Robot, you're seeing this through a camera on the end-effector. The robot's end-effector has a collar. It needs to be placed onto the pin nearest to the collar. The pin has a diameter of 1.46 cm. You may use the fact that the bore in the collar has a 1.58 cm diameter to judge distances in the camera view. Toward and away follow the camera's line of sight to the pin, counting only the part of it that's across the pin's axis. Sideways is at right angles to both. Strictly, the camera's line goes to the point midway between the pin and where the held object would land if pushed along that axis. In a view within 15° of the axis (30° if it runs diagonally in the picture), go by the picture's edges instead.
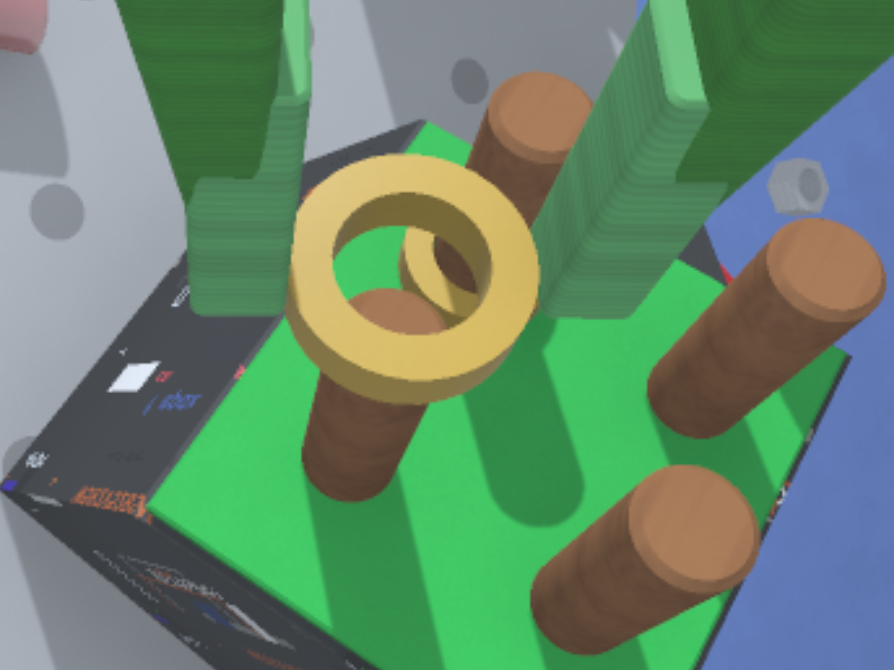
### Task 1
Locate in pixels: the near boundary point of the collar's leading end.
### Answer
(364, 397)
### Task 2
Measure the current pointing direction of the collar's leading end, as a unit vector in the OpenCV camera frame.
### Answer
[-0.01, 0.42, 0.91]
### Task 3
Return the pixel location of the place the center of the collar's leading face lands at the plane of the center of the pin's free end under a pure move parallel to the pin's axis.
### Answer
(379, 357)
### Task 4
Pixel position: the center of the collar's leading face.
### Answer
(401, 292)
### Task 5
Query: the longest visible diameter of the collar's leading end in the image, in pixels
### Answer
242
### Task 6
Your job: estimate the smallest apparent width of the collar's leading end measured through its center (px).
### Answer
213
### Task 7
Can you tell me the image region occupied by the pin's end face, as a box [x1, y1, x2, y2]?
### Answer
[340, 292, 442, 386]
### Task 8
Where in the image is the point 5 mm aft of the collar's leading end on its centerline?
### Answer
(408, 271)
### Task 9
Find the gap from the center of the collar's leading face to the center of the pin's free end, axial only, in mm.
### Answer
17.3
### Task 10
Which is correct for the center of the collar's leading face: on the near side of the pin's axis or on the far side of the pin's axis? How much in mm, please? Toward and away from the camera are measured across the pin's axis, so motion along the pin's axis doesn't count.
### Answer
2.8 mm to the near side
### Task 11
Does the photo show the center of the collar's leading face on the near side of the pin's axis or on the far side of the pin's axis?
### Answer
Near side
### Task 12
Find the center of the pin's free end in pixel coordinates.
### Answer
(391, 338)
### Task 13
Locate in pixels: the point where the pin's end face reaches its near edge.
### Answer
(375, 383)
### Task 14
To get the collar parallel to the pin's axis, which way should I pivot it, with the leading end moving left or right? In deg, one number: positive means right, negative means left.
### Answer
-0.4
